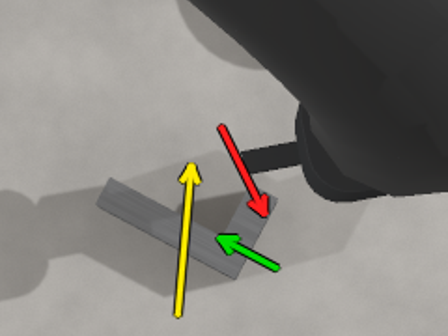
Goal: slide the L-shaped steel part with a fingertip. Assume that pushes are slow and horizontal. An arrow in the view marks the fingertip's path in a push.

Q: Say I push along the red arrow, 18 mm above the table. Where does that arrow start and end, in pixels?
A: From [221, 127] to [264, 213]

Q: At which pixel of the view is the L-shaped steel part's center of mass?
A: [194, 227]

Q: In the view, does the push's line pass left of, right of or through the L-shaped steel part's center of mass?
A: Right of it

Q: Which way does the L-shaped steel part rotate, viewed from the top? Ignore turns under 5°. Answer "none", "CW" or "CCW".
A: CW
